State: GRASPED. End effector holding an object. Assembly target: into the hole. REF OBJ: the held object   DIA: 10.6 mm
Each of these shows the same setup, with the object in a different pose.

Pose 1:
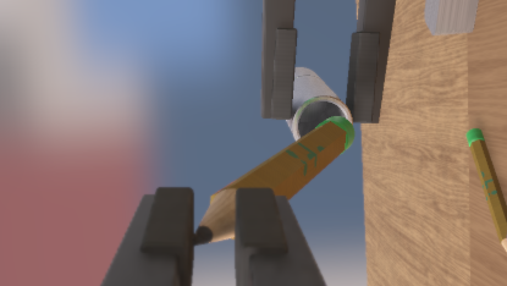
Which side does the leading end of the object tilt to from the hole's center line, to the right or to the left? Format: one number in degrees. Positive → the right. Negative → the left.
21.0

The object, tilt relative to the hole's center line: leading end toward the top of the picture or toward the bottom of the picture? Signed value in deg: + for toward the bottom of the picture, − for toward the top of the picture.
2.1

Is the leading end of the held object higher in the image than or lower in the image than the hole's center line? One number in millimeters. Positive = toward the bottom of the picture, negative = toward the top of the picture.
0.3

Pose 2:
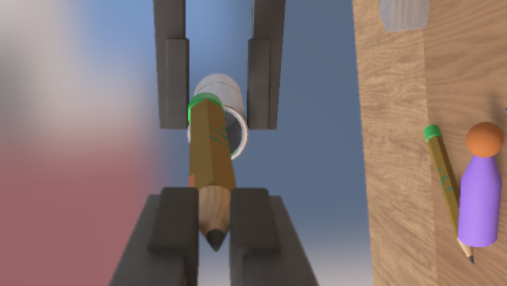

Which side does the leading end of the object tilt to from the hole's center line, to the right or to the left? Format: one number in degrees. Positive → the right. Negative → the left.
-1.7

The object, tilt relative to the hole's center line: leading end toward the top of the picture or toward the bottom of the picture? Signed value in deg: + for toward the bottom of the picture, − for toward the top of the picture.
-1.3

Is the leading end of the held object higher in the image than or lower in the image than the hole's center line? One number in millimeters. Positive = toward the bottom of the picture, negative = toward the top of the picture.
-8.0

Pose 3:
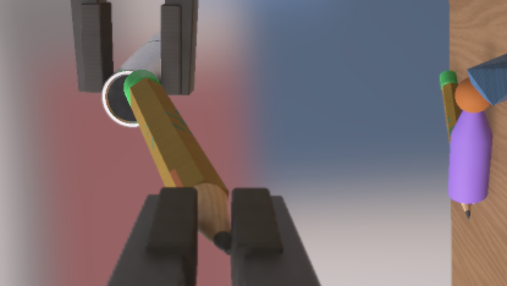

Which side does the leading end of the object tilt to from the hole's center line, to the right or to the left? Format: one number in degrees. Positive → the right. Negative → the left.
-19.9

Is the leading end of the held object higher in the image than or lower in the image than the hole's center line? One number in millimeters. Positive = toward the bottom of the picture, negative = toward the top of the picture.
-7.5

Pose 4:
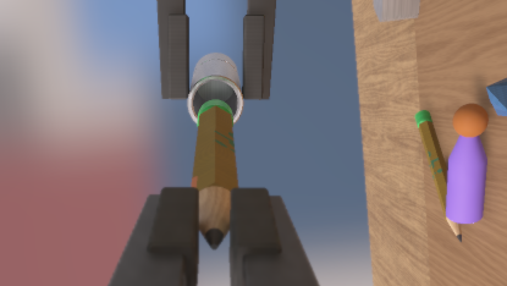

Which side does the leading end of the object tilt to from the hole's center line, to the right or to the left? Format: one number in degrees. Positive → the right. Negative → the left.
0.0

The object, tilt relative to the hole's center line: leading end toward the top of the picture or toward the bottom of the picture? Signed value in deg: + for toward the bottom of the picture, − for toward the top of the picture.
0.0

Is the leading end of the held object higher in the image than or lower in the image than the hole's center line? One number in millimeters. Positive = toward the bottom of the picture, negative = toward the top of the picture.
0.0

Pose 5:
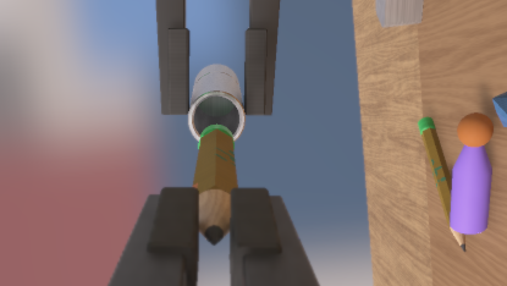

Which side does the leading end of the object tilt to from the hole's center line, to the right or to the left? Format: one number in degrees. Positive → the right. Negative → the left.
0.2

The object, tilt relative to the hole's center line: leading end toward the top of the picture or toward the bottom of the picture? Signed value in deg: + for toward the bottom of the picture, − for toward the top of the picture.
4.5

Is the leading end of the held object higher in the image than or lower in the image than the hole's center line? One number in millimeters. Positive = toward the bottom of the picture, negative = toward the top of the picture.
3.8

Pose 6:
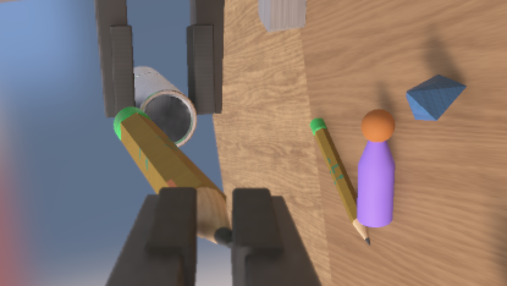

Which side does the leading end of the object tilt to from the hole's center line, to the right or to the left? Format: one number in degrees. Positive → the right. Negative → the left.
-2.7

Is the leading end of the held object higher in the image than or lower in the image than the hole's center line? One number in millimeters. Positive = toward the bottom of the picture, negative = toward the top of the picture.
0.0

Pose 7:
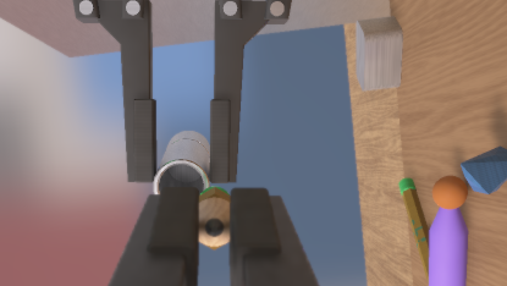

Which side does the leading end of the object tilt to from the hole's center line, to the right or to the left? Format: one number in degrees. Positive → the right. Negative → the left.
-0.1

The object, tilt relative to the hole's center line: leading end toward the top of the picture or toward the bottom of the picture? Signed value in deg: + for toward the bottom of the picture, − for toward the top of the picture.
11.3

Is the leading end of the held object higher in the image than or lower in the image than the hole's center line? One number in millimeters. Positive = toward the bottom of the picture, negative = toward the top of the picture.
2.0

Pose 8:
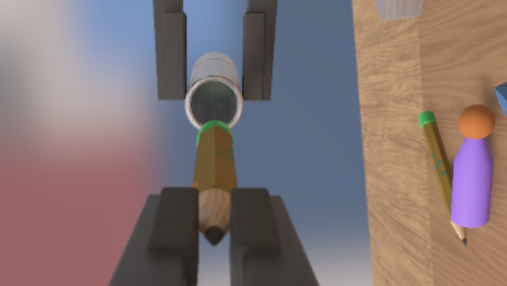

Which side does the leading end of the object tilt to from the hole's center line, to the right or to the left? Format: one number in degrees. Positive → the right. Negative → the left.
0.0

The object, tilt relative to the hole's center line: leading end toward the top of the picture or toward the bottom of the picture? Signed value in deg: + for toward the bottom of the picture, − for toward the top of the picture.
3.6

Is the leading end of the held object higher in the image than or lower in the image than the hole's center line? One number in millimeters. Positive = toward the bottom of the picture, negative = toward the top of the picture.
7.8
